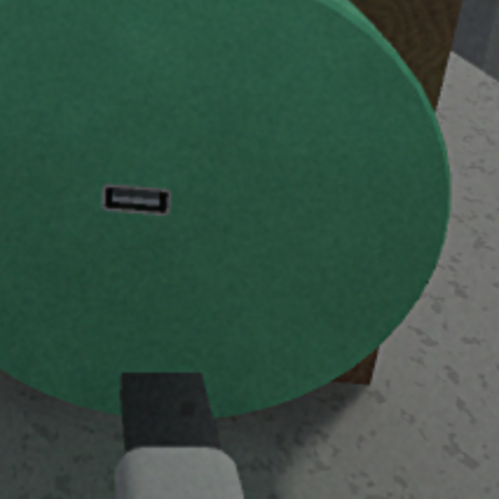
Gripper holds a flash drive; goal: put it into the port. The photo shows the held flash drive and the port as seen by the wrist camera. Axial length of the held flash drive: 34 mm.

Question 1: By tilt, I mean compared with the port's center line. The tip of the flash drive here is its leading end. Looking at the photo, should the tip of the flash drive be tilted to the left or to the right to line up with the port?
To the right.

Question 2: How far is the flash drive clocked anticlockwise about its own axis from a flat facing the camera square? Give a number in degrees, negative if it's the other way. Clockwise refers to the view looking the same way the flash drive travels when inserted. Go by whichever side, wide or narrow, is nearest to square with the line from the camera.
-12

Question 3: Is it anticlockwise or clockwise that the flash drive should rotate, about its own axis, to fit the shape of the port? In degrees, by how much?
0 deg

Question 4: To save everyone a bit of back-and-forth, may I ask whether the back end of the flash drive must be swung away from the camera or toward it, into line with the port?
Away

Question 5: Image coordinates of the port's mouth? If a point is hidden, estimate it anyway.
(136, 199)

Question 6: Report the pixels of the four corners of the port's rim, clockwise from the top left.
(105, 186), (168, 191), (166, 212), (104, 207)

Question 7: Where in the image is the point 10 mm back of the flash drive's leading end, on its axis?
(172, 452)

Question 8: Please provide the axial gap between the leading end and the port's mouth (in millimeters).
37.2

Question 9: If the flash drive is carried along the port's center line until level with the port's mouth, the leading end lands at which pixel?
(151, 205)
